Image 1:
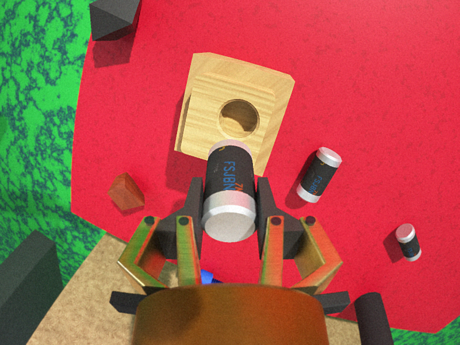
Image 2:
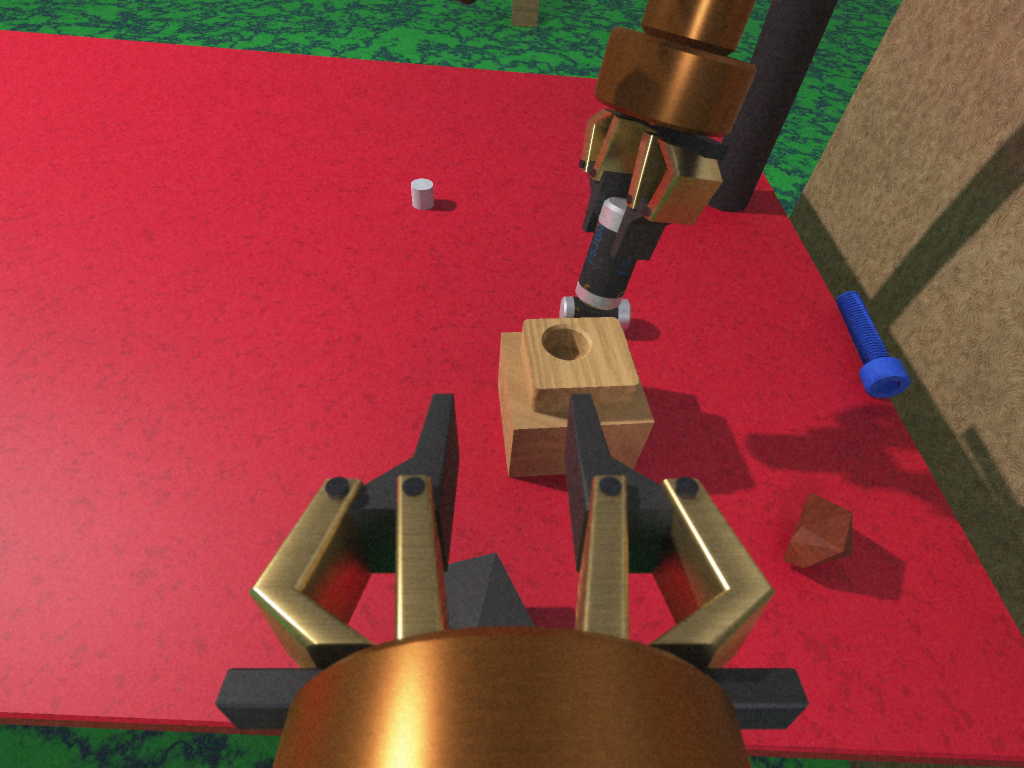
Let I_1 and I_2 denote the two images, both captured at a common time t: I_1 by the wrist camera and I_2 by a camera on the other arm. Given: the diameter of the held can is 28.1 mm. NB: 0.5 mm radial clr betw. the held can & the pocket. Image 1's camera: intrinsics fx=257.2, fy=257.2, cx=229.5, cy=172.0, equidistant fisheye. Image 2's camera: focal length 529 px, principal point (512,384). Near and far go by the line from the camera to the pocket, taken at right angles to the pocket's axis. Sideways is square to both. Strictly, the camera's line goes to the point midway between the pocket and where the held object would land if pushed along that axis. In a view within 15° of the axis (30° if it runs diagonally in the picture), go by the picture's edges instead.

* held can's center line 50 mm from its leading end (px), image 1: (229,215)
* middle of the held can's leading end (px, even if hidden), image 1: (229,155)
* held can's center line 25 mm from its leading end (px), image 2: (610,261)
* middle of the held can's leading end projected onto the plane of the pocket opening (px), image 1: (236,138)
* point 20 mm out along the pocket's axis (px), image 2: (571,318)
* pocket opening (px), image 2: (566,341)

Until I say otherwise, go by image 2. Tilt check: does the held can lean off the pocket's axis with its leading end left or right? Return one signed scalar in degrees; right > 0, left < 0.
-6

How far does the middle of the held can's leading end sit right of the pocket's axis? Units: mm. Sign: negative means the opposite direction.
12.4

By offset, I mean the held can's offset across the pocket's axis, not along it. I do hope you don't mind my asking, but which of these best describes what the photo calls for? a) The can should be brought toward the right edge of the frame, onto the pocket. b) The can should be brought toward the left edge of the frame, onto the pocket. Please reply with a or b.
b
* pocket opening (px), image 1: (237,120)
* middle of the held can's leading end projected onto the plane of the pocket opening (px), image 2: (587,337)

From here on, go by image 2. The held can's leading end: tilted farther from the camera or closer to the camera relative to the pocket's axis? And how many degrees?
closer, 14 degrees
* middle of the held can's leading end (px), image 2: (596,299)

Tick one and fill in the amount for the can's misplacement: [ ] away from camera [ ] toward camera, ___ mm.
Away from camera, 7.4 mm

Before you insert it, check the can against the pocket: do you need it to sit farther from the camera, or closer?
Closer

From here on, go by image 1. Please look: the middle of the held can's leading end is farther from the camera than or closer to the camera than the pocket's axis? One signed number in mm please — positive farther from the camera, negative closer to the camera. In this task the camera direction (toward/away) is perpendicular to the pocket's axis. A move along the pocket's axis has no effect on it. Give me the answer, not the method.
13.7

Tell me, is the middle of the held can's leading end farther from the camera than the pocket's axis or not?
yes
